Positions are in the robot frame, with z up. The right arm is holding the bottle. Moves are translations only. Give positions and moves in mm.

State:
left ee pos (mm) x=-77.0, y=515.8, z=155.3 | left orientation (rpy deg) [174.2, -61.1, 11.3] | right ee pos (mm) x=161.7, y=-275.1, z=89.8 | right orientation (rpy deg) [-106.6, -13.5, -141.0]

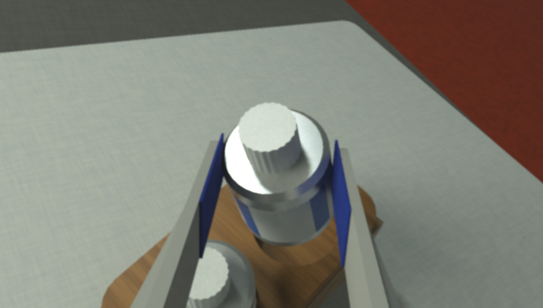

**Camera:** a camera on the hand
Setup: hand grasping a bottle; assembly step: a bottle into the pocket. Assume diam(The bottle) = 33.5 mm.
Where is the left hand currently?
x=-77.0, y=515.8, z=155.3
